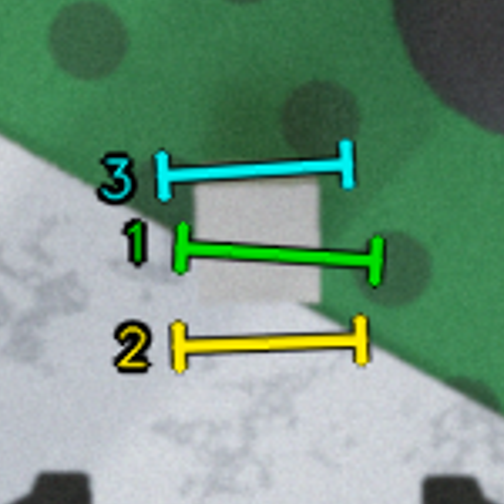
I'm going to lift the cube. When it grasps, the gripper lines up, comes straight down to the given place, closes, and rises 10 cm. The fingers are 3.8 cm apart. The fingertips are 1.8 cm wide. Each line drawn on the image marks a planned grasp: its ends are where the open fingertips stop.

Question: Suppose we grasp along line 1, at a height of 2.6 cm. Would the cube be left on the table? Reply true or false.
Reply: true
